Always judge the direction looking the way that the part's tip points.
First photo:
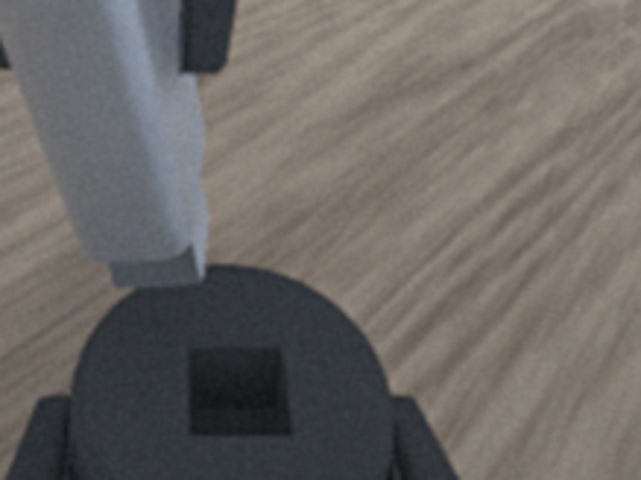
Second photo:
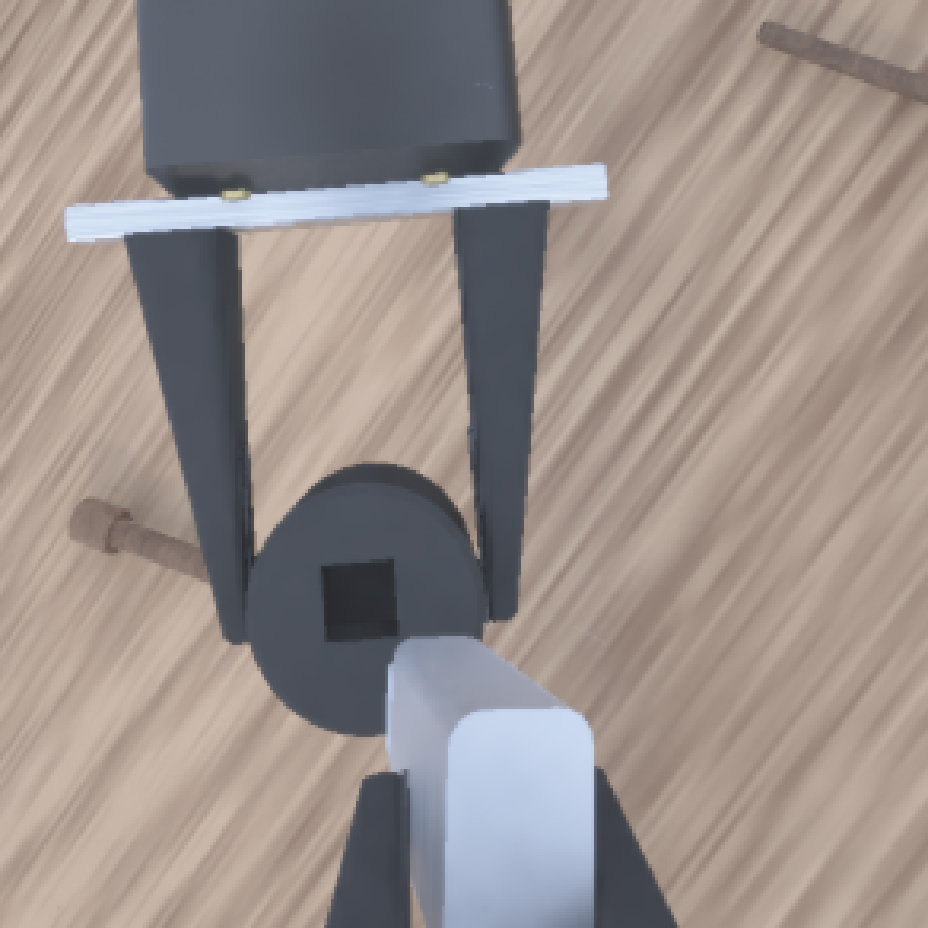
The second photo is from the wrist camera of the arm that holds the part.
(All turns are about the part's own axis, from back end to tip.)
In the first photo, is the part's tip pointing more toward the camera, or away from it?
Away
